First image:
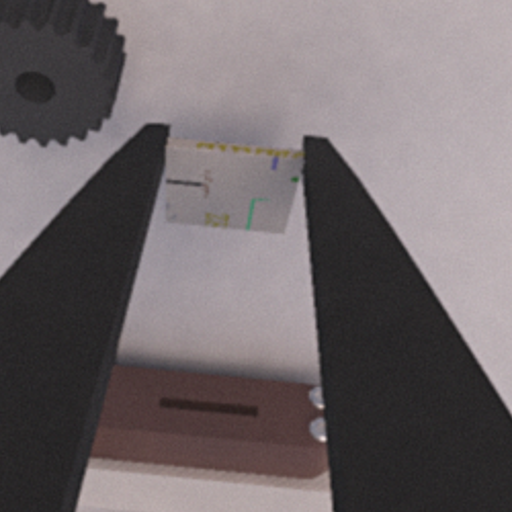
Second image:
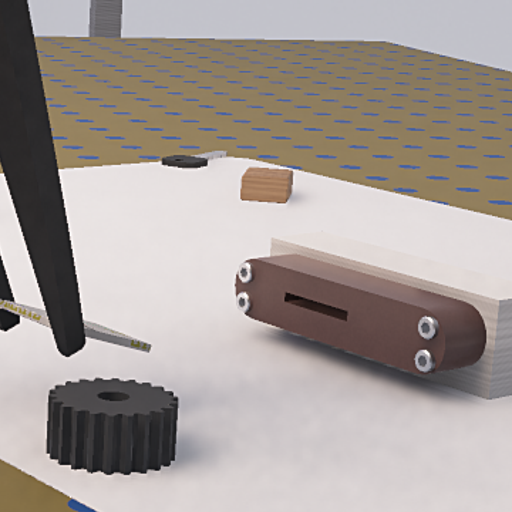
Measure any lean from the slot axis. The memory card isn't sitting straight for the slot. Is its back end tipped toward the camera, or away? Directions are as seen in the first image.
Toward

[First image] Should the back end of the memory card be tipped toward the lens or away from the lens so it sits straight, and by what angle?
Away from the lens, 18°

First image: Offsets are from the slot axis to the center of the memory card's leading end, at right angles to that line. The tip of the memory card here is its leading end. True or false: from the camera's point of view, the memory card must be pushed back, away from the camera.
False
